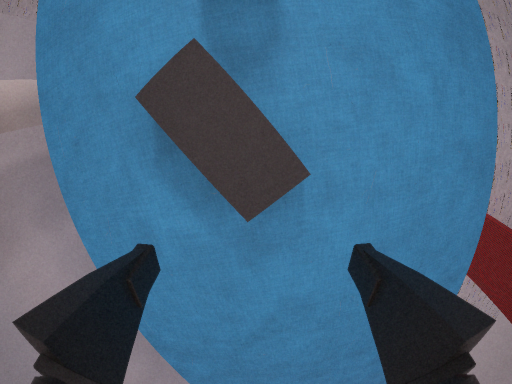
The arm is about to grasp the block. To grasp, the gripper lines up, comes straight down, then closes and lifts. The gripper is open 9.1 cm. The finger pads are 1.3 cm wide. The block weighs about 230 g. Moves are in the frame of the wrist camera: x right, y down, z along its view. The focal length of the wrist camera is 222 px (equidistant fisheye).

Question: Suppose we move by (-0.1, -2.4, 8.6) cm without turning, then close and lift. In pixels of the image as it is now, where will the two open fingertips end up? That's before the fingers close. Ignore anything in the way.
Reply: (199, 200) and (308, 200)

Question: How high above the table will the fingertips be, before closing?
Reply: 1.7 cm

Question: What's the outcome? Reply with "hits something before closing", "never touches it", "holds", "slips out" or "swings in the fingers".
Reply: slips out
